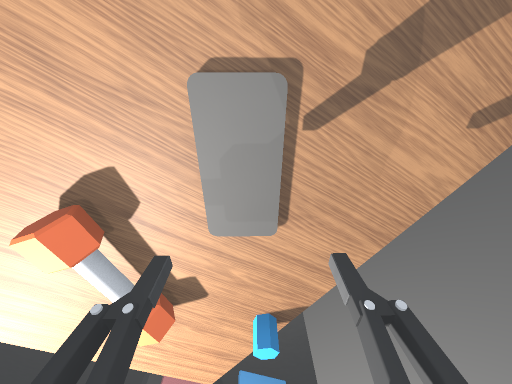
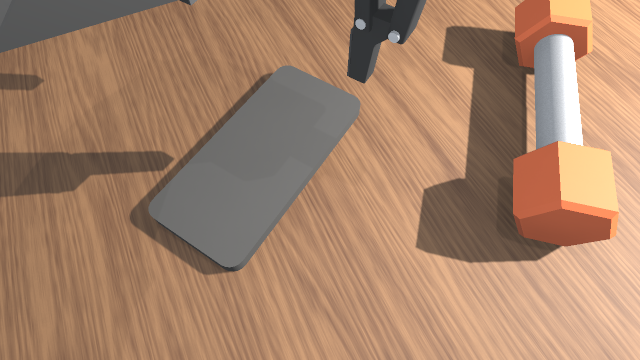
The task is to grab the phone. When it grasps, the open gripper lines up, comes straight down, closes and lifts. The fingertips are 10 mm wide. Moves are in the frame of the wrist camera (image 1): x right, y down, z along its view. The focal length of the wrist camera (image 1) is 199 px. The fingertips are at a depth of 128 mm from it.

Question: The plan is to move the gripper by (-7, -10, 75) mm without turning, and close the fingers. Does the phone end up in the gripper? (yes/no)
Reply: yes

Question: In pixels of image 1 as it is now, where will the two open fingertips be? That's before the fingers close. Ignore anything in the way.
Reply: (196, 225) and (295, 223)

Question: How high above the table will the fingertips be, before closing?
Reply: 4 mm

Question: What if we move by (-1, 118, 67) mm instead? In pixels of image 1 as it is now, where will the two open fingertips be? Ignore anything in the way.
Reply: (199, 357) and (303, 355)

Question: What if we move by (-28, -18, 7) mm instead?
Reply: (135, 230) and (285, 228)
